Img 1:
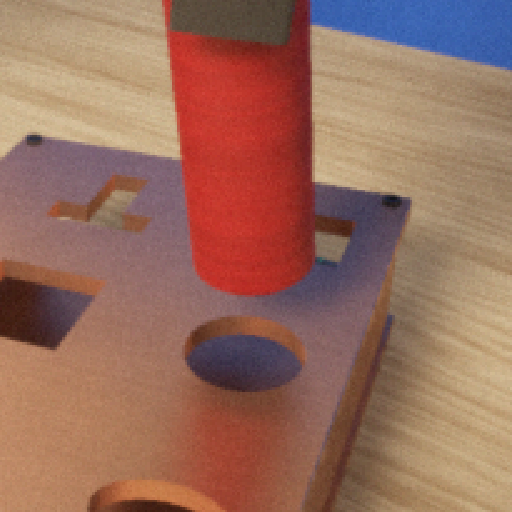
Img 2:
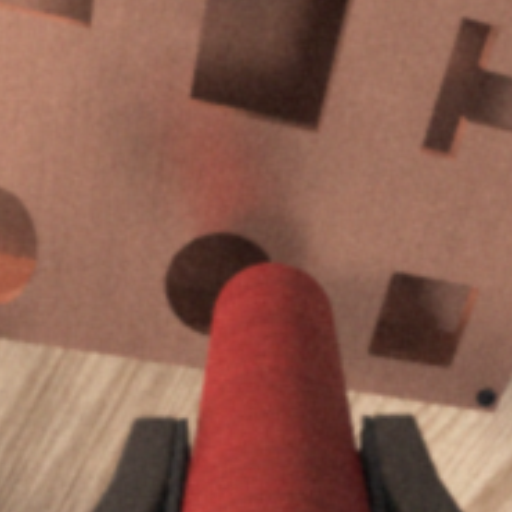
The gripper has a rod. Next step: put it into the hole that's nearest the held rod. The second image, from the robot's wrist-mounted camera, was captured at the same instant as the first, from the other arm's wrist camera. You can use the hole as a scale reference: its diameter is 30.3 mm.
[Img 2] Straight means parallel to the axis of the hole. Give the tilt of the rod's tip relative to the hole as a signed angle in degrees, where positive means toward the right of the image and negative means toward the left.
+4°

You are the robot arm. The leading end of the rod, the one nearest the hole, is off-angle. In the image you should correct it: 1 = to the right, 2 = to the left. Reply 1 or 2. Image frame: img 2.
2

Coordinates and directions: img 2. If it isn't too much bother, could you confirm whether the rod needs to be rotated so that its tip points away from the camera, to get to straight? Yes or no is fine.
No

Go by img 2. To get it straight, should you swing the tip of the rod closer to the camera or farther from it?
closer

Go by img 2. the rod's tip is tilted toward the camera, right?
no

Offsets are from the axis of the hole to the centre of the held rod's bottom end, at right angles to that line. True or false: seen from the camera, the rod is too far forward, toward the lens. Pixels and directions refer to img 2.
False

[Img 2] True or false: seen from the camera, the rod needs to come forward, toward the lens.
True

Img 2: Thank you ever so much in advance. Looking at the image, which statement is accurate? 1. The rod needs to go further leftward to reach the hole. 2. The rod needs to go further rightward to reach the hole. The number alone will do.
1
